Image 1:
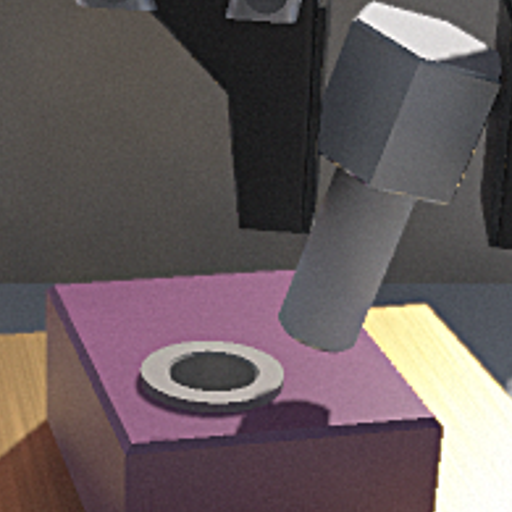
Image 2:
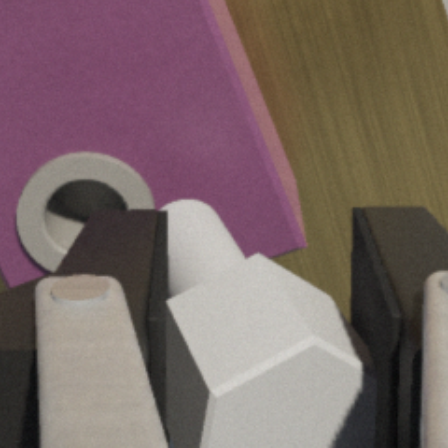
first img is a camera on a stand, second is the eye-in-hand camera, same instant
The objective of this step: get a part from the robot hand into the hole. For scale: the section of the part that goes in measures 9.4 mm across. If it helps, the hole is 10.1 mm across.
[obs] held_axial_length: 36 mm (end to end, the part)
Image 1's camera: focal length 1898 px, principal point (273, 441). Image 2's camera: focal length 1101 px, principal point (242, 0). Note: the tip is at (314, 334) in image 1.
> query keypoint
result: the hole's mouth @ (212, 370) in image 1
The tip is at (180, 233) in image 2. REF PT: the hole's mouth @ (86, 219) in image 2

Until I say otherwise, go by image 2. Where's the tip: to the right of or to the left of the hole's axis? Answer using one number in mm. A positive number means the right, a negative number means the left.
11

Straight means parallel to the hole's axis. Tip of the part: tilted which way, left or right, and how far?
17° to the left

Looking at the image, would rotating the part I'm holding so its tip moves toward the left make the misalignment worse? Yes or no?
Yes

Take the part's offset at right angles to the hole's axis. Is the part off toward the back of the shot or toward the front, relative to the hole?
Toward the front
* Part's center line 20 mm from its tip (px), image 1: (378, 178)
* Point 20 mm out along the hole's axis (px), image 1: (219, 206)
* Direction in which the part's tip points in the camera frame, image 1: [-0.34, 0.83, 0.45]
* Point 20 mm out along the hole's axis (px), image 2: (66, 315)
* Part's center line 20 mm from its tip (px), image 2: (235, 330)
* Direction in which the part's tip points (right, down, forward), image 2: [-0.32, -0.28, 0.90]
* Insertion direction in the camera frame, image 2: [-0.03, -0.30, 0.95]
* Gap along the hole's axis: 5 mm
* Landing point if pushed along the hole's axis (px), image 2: (181, 212)
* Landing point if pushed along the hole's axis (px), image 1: (311, 375)

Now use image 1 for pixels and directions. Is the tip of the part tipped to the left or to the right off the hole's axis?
Left
